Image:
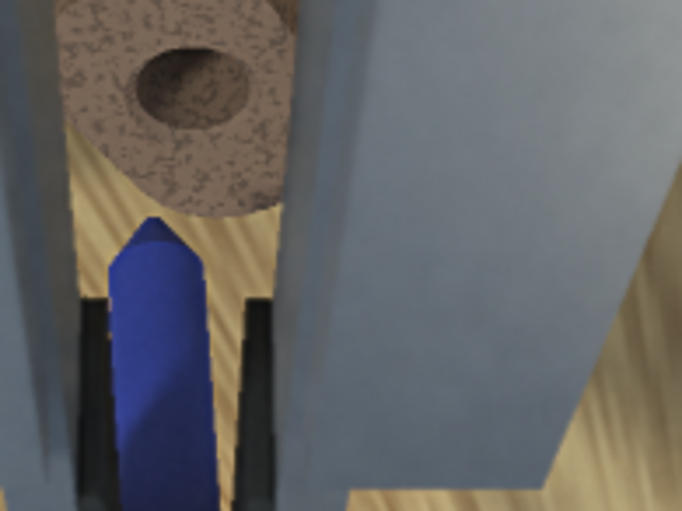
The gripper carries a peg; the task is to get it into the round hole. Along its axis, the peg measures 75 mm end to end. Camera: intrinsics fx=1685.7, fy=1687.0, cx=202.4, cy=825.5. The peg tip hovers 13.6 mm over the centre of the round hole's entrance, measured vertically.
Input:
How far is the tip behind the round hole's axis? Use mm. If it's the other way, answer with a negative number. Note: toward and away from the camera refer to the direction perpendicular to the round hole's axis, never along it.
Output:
2.3

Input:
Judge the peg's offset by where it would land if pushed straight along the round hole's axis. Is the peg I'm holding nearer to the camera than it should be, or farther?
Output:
It's farther than it should be.

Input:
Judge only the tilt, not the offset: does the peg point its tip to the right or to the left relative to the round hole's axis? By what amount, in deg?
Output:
3° left

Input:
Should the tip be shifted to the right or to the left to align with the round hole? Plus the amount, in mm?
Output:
4.0 mm right

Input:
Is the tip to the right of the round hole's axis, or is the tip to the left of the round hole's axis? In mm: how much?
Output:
4.0 mm left

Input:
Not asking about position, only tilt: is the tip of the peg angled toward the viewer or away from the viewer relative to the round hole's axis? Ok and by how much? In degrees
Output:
0°
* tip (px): (153, 223)
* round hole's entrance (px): (192, 98)
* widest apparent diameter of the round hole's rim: 115 px
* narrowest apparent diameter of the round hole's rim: 82 px
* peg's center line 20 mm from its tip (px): (163, 395)
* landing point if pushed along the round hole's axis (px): (154, 113)
